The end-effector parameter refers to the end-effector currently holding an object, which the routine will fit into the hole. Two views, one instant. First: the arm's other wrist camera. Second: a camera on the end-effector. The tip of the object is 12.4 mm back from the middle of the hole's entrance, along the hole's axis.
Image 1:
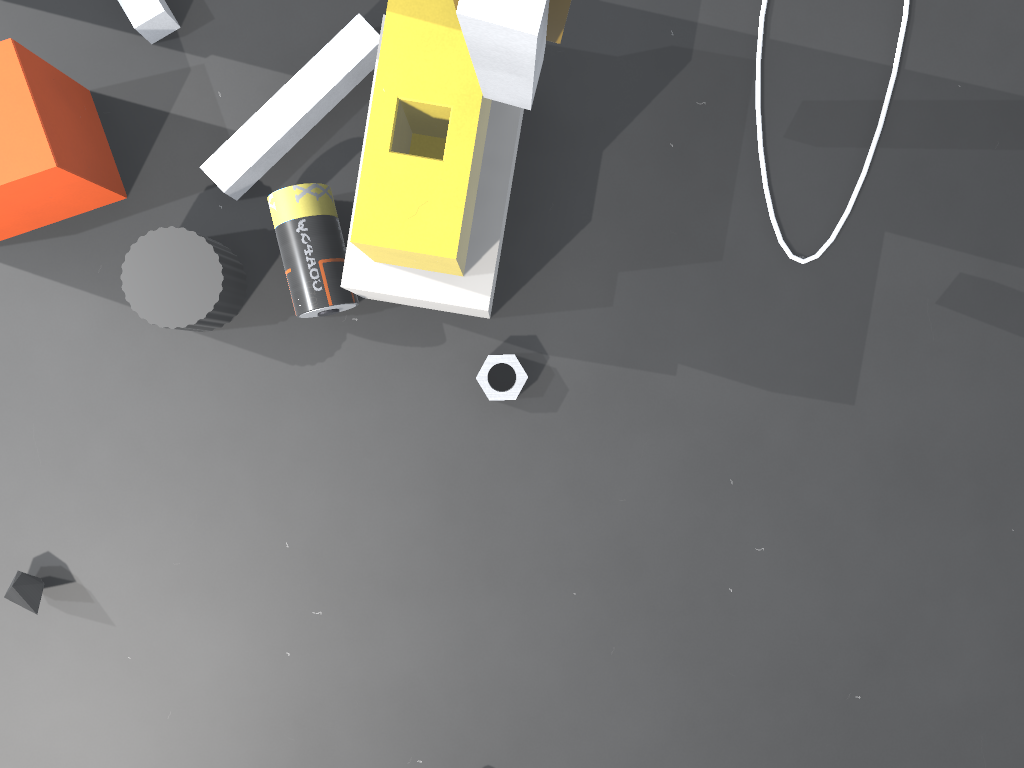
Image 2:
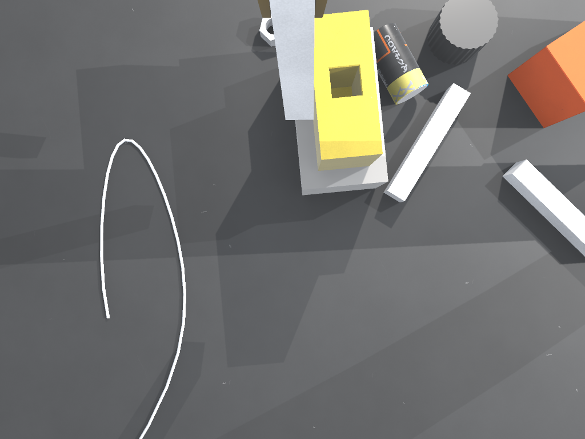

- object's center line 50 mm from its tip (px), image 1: [510, 37]
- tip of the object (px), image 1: [513, 78]
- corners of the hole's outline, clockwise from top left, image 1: [399, 98], [451, 107], [442, 159], [390, 150]
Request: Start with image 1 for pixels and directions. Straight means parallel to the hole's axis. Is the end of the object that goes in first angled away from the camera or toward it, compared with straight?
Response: away
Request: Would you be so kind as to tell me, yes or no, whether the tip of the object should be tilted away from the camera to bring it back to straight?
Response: No
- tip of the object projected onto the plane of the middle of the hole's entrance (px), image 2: [299, 113]
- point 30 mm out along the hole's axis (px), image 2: [352, 58]
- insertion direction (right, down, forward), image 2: [0.02, 0.02, 1.00]
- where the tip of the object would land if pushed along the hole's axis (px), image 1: [512, 94]
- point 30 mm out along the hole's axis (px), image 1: [408, 91]
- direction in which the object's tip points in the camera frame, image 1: [0.01, -0.24, 0.97]
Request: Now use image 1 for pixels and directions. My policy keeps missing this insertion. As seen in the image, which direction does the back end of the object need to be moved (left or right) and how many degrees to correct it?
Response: Right, 3 degrees
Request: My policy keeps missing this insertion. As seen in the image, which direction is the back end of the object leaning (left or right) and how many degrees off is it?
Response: Left, 3 degrees
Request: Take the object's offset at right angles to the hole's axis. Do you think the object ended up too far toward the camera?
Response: No
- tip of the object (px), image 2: [299, 107]
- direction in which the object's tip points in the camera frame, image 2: [0.05, 0.23, 0.97]
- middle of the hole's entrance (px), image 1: [420, 128]
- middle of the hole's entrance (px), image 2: [345, 81]
